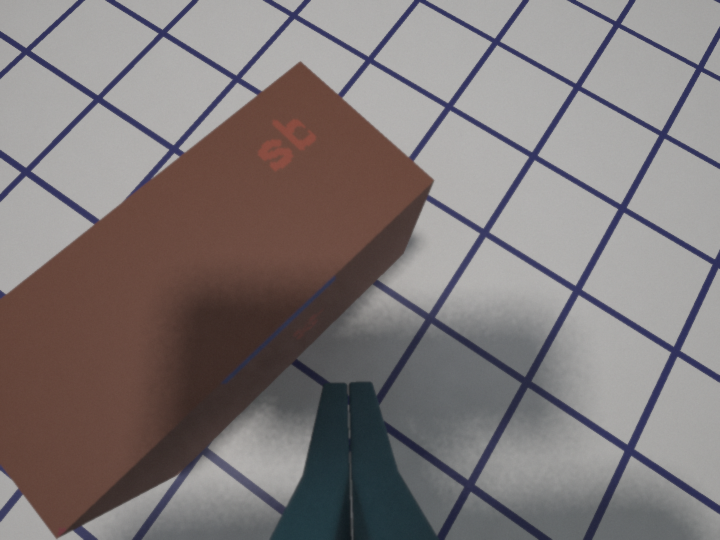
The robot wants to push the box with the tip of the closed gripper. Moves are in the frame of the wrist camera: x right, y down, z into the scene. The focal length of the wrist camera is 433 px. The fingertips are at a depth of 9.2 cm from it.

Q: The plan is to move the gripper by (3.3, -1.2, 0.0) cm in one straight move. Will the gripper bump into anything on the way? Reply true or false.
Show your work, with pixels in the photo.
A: Path of the gripper's tip: (348, 417) to (502, 362)
Height above the table: 1.3 cm to 1.7 cm
Nothing is in the way.
Answer: false
